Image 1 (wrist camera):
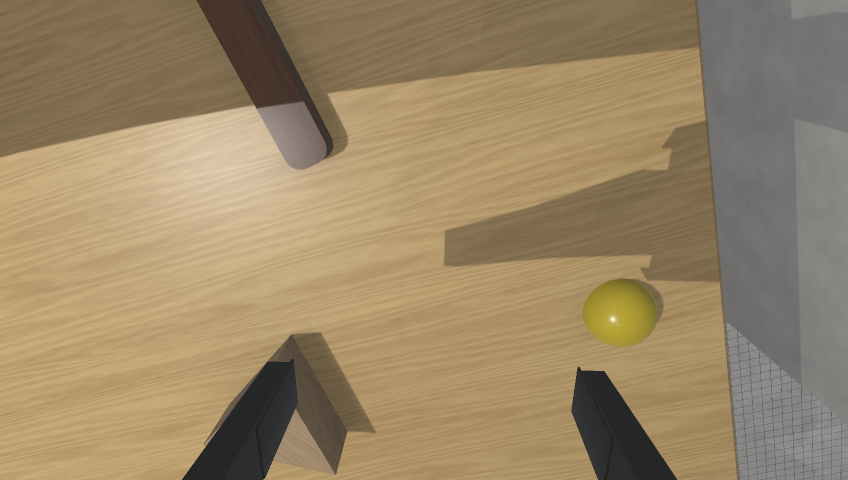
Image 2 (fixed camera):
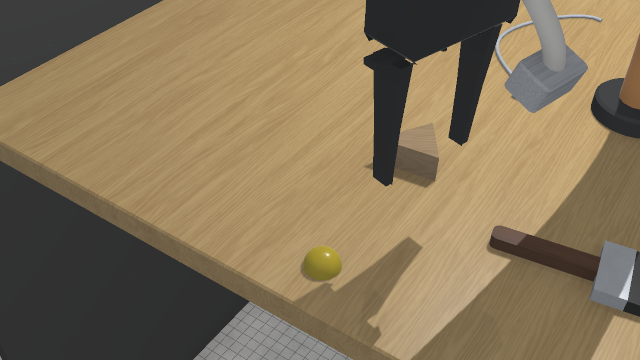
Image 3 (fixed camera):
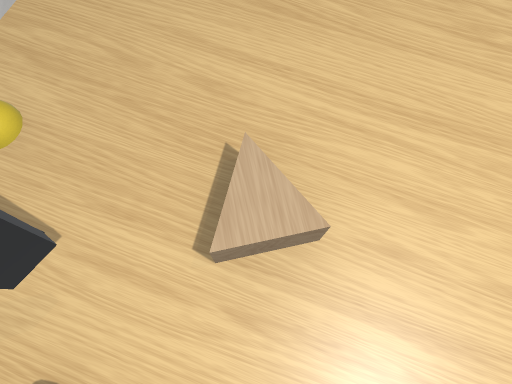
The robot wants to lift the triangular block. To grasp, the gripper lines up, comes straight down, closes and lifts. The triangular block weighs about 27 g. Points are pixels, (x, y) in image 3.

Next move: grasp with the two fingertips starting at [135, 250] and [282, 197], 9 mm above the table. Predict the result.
A finger hits the triangular block on the way in.
